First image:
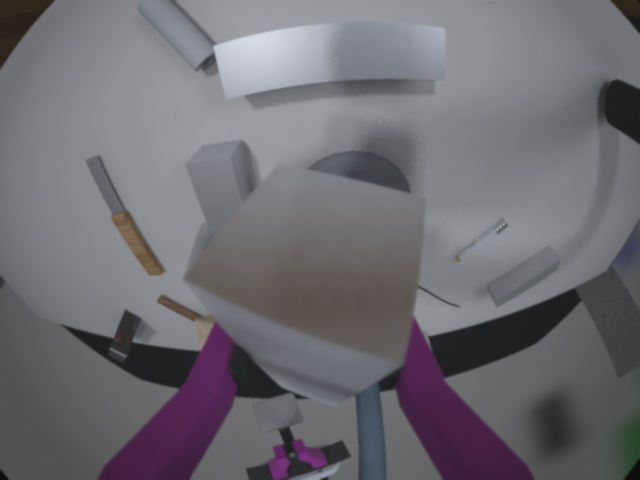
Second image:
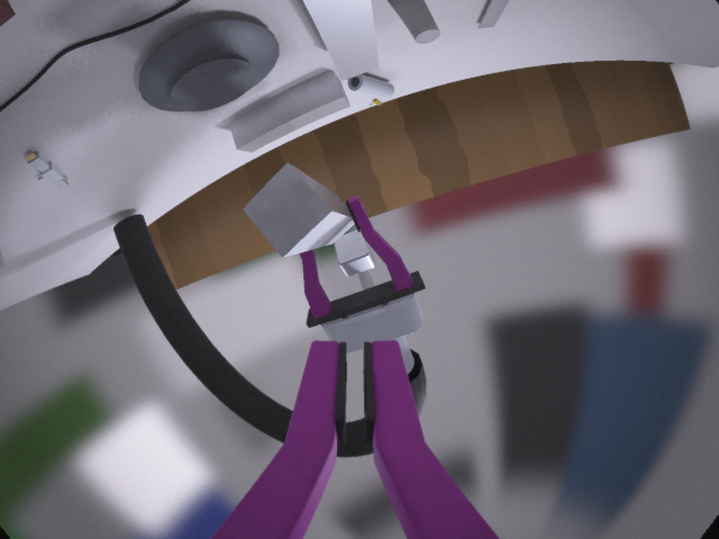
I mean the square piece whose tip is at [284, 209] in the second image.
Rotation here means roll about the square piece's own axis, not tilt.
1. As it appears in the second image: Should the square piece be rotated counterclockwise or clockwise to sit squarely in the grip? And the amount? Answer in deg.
21 degrees clockwise
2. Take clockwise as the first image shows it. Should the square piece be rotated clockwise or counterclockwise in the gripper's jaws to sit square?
counterclockwise
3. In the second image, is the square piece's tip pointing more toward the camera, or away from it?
toward
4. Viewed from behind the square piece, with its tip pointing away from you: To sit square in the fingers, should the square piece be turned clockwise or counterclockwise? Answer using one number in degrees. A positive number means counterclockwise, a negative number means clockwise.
+21
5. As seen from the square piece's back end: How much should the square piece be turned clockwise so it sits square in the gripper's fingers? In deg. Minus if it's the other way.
-21
